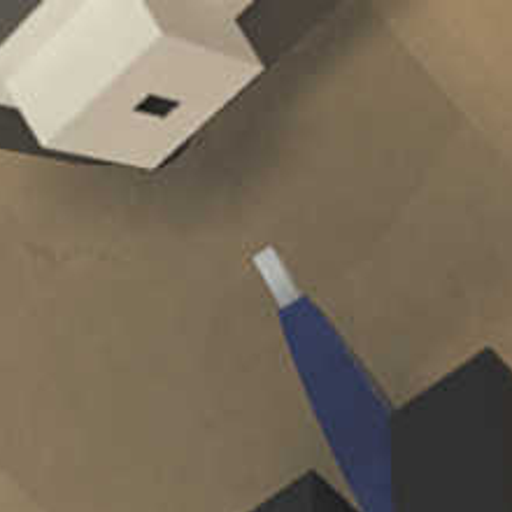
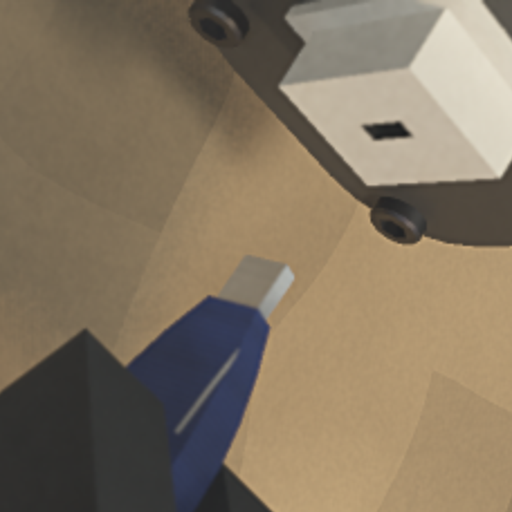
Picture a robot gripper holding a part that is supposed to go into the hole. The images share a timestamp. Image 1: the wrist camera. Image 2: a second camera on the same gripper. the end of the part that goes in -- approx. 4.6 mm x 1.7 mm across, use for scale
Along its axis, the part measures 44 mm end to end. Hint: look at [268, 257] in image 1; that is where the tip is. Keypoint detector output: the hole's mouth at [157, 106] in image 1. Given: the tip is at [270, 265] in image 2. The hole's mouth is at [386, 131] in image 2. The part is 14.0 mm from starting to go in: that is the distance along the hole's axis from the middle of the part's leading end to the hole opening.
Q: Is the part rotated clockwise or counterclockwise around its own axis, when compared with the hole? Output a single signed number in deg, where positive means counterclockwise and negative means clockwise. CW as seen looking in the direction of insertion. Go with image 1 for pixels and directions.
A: -16.2
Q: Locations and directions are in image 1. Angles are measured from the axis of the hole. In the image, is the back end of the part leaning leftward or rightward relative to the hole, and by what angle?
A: Leftward, 2.0°
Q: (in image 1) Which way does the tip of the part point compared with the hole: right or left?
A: Right
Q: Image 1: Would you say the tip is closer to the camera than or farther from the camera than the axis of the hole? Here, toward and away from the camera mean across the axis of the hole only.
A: farther
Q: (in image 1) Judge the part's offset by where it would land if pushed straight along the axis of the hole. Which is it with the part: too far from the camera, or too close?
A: Too far from the camera, 4 mm.
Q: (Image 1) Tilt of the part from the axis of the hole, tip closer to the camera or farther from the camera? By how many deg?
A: closer, 0.9°
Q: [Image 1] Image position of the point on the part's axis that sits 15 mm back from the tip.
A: [359, 417]
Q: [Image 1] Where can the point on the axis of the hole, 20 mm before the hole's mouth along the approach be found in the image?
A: [286, 316]
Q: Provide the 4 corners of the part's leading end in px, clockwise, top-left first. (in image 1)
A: [252, 257], [270, 245], [284, 258], [266, 269]
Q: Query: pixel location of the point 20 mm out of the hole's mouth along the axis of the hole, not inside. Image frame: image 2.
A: [265, 326]
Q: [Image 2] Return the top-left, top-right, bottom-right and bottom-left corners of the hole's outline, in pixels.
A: [359, 124], [400, 120], [414, 137], [373, 141]
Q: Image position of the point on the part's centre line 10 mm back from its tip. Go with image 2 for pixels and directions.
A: [206, 359]
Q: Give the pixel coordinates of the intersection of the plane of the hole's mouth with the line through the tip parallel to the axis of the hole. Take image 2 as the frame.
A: [353, 132]
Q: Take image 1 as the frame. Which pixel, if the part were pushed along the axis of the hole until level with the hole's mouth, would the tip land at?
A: [180, 115]
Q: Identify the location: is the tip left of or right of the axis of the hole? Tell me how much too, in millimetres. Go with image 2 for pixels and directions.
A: left, 2 mm
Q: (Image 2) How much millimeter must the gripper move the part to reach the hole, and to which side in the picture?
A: 2 mm to the right
